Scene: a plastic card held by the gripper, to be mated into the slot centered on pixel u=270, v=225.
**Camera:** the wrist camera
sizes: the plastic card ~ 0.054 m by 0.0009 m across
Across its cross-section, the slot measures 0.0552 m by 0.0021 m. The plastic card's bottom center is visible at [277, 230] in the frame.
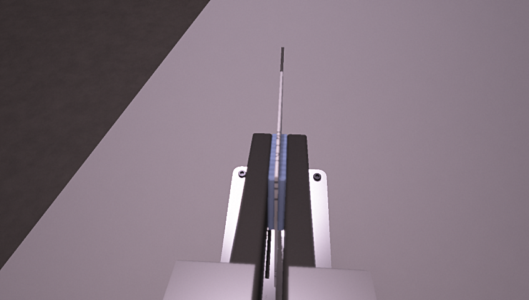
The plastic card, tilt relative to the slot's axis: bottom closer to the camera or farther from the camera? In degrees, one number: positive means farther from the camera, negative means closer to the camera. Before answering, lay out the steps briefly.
Bottom at [277, 230]
50 mm back along its center line: [278, 171]
If it were straight, that would be at [278, 171]
The difference has a component of 0.0 px farther from the camera
At about 2.18 px/mm, that's 0.0 / 2.18 = 0.0 mm
Its rear end leans asin(0.0 / 50) = 0° that way
So: 0
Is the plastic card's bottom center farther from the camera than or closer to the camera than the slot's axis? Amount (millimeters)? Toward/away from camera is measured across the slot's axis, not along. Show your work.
Bottom at [277, 230], slot at [270, 225]
Gap along the axis ≈ 12.0 mm
Pushed straight in, it lands at [277, 240]
Its miss has a component of 15.0 px closer to the camera
Scale that way ≈ 1.79 px/mm
Offset = 15.0 / 1.79 = 8.4 mm
So: 8.4 mm closer
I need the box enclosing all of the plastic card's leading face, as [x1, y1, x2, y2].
[274, 185, 280, 284]
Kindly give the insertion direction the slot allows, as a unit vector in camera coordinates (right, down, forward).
[0.02, 0.62, 0.78]
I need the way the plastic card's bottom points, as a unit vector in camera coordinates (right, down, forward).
[0.02, 0.62, 0.78]
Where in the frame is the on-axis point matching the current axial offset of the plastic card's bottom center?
[269, 214]
